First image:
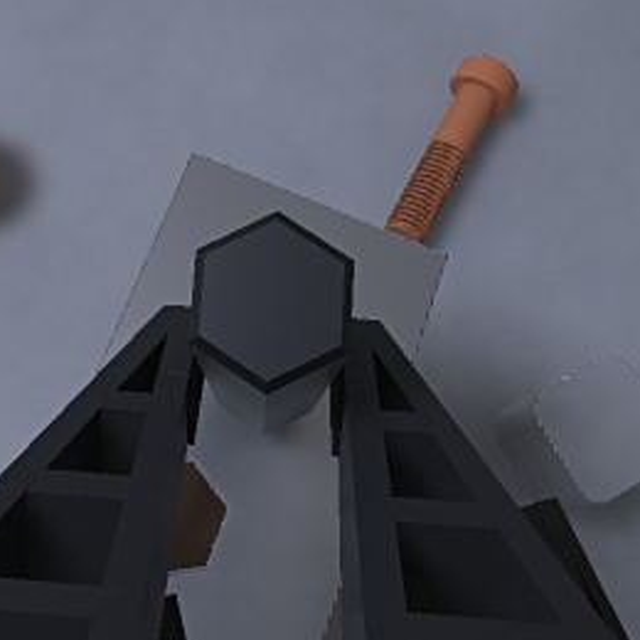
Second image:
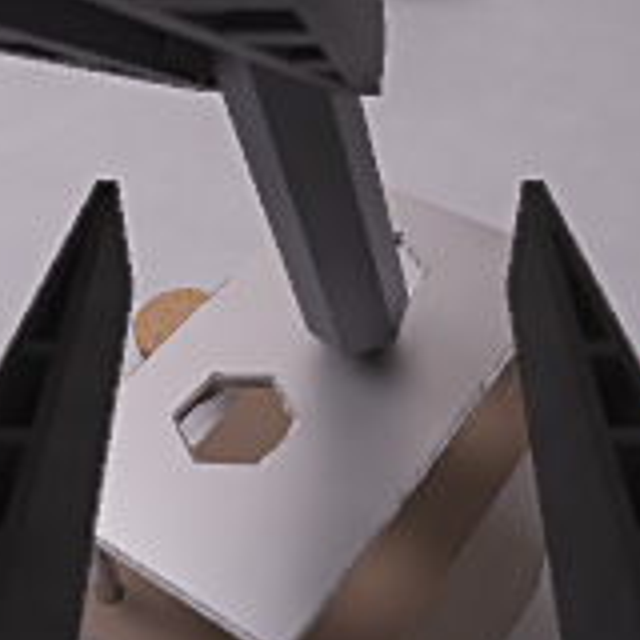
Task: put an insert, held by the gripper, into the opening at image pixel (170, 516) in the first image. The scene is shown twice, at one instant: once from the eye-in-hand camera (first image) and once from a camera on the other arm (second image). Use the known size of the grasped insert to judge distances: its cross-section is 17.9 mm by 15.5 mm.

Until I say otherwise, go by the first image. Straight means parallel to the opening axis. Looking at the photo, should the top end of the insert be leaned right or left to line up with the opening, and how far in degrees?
Right, 8°

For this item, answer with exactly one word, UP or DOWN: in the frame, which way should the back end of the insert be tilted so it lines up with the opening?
UP

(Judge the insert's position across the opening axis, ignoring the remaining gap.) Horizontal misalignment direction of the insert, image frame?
right

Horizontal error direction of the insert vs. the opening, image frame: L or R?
R

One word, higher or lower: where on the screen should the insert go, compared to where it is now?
lower

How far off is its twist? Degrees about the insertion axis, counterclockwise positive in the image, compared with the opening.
+17
